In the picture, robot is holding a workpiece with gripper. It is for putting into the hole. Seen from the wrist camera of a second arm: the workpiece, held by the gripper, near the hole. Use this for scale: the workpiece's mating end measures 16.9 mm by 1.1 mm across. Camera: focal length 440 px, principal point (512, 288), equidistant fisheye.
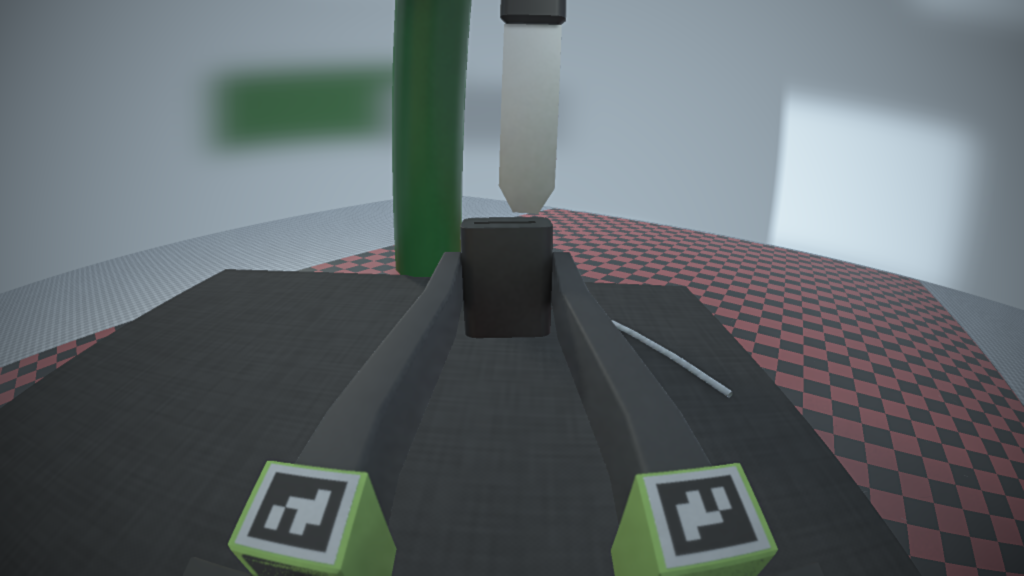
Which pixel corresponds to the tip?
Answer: (525, 213)
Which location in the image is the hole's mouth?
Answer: (504, 222)
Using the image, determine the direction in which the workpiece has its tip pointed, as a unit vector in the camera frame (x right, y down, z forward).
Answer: [-0.03, 0.94, 0.34]
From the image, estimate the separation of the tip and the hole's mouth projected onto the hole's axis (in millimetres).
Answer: 3.3 mm
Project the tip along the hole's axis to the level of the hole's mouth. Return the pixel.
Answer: (525, 223)
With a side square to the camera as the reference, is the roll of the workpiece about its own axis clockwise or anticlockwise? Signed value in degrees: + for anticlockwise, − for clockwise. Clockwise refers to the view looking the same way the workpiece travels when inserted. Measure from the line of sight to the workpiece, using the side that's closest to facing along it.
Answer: -5
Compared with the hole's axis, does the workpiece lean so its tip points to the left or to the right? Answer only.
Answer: left
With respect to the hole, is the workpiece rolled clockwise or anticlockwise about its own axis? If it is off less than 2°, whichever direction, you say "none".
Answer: clockwise
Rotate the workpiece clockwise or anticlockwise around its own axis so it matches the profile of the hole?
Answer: anticlockwise
